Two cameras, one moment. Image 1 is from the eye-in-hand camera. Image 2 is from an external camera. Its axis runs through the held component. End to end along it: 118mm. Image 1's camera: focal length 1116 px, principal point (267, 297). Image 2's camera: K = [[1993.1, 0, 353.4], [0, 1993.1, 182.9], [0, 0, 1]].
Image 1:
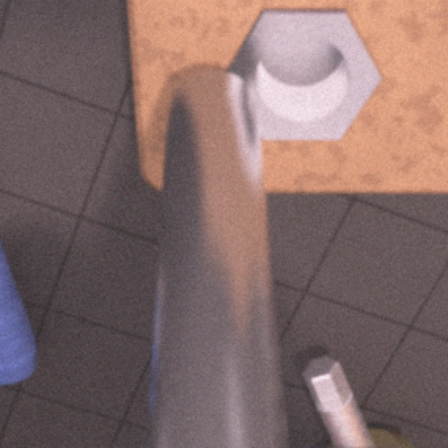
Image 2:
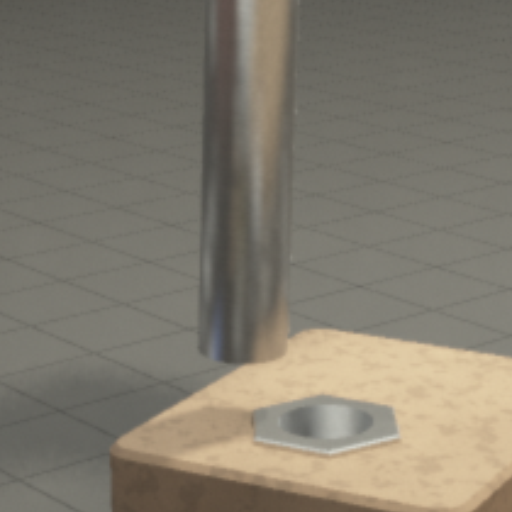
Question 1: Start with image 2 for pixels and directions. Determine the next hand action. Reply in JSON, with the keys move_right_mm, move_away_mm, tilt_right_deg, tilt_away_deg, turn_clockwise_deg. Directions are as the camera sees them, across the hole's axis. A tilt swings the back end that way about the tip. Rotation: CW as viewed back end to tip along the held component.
{"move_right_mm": 14.7, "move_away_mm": -6.9, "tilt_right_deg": -2, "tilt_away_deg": 1, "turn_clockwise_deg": 0}

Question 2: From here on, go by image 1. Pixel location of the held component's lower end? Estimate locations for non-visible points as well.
(212, 111)

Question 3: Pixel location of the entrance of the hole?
(302, 78)

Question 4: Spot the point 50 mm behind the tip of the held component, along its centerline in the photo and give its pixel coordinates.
(215, 272)

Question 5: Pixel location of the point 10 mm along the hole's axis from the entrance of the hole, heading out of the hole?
(304, 102)

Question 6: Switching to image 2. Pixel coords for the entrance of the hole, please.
(325, 421)

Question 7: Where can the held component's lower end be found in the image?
(242, 348)

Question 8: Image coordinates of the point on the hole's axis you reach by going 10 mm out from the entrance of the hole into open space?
(325, 368)

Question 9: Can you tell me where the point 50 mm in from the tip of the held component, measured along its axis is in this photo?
(250, 77)

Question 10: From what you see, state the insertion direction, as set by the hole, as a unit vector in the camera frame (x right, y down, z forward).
[0.00, 0.97, 0.24]

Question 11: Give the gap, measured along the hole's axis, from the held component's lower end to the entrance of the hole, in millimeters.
11.5 mm

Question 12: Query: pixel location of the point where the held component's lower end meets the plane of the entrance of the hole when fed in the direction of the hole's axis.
(243, 409)

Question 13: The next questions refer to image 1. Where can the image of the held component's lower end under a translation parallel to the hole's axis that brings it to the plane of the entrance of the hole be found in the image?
(215, 84)
